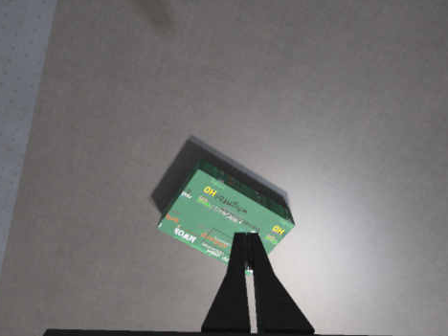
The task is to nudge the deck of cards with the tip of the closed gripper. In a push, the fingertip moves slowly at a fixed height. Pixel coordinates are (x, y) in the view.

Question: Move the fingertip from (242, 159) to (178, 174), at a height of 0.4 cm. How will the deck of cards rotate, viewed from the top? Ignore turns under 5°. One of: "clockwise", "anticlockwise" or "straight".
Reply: anticlockwise
